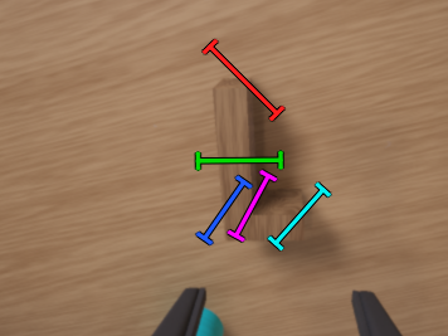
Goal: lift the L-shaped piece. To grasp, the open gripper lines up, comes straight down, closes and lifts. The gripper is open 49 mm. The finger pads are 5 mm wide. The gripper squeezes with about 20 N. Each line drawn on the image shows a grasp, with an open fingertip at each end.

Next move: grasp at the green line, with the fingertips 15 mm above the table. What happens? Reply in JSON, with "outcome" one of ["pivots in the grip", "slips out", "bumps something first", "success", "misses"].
{"outcome": "success"}
